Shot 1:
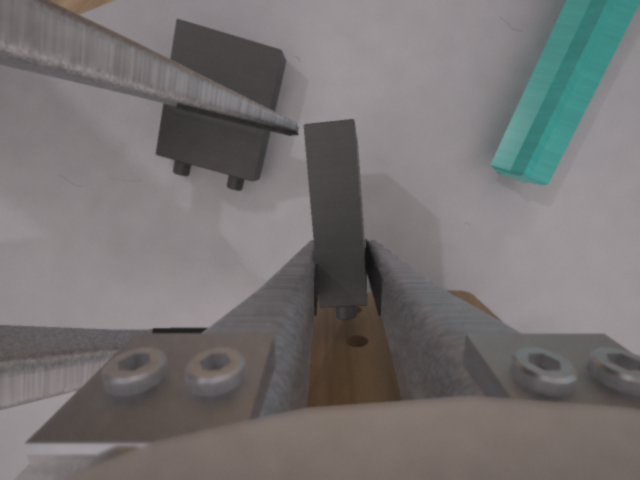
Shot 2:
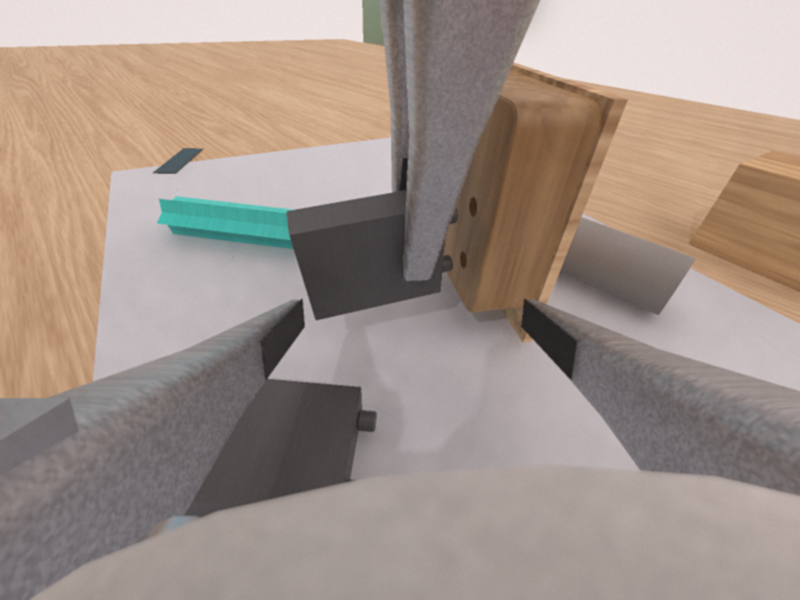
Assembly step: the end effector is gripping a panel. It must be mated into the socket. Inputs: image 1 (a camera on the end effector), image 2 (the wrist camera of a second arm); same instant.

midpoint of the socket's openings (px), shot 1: (354, 323)
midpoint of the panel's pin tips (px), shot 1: (348, 305)
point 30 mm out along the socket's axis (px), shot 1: (353, 247)
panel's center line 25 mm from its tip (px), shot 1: (343, 238)
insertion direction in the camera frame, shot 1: [0.03, 0.97, 0.23]
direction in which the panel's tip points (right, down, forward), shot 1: [0.08, 0.99, 0.13]
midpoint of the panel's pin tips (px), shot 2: (452, 239)
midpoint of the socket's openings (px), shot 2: (467, 234)
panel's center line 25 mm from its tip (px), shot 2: (394, 251)
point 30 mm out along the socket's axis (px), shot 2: (398, 240)
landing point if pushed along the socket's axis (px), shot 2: (469, 238)
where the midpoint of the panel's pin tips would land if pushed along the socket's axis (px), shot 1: (348, 323)
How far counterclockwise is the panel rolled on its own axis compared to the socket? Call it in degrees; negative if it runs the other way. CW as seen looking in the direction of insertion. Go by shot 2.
-6
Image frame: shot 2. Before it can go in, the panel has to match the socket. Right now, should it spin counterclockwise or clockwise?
counterclockwise
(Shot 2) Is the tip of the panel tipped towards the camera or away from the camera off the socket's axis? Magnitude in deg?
0°
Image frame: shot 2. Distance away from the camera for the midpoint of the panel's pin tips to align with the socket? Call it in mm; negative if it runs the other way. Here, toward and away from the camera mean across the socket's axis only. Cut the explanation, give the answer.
1.6
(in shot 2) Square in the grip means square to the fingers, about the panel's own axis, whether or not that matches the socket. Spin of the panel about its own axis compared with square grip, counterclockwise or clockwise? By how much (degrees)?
6° clockwise
